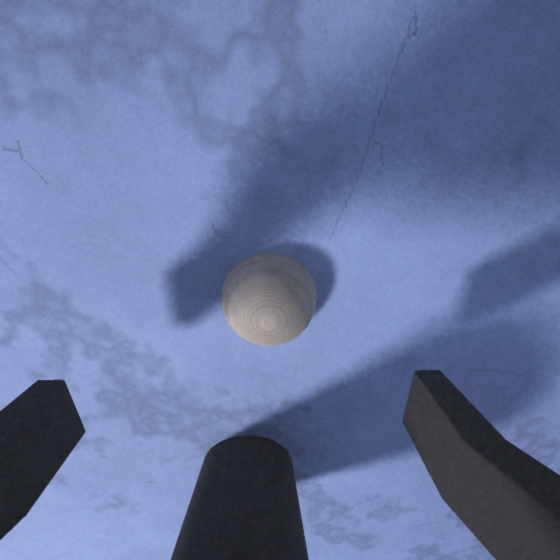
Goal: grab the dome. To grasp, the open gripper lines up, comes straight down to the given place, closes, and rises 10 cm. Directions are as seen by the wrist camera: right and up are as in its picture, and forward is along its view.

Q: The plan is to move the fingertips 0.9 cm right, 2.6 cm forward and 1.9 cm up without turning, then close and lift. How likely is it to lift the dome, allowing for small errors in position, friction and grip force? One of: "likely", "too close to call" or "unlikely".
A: likely
